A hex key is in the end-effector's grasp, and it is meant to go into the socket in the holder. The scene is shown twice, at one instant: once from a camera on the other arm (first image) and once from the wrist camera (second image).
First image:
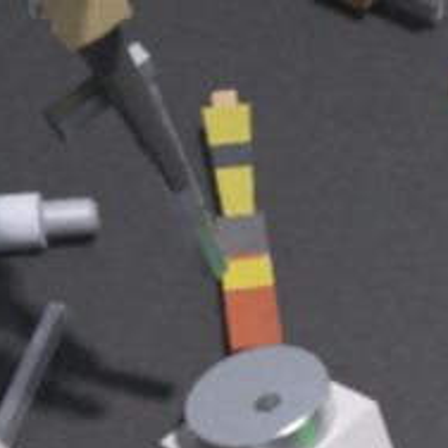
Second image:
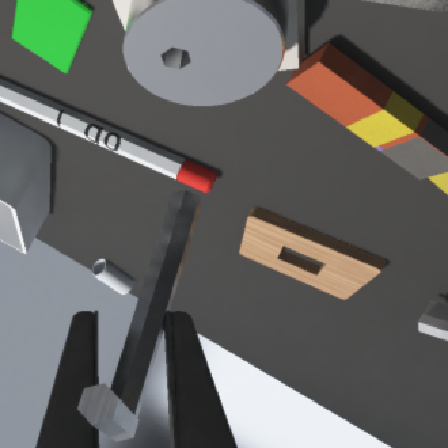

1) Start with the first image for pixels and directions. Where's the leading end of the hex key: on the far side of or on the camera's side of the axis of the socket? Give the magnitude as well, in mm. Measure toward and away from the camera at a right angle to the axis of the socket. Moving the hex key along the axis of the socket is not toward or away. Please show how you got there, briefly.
The first image: leading end at x=215, y=270, socket at x=267, y=402
The second image: leading end at x=186, y=198, socket at x=175, y=58
Let g be the gap along the axis, d the offset away from the first image's camera, and s the offset to the right in the first image
s ≈ -0.5 mm
In the first image it looks 28.4 mm out along the axis: 0.79 g + 0.61 d = 28.4
In the second image it looks 6.4 mm across the axis (right is positive): 0.98 d - 0.17 s = 6.4
Solving: g = 31.0 mm, d = 6.4 mm
Answer: far side, 6.4 mm

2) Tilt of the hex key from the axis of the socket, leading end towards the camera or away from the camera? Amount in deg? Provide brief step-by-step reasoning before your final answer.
If it were straight, the hex key would be seen about 59° from end-on
It's seen about 50° from end-on
Its tail end leans 59 - 50 = 9° towards the camera, so its leading end points away from the camera
Answer: away, 9 deg

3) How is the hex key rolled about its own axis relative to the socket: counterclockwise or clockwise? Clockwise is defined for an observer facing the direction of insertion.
clockwise
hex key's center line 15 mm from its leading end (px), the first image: x=190, y=213
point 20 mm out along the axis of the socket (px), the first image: x=240, y=329
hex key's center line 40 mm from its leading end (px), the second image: x=128, y=387
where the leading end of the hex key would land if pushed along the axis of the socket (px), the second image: x=206, y=63
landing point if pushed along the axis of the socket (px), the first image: x=259, y=386

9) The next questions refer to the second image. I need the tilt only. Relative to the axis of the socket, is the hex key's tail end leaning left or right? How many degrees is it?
left, 8 deg

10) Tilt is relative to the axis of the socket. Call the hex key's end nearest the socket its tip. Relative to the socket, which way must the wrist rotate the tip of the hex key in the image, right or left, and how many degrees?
Left, 8 degrees
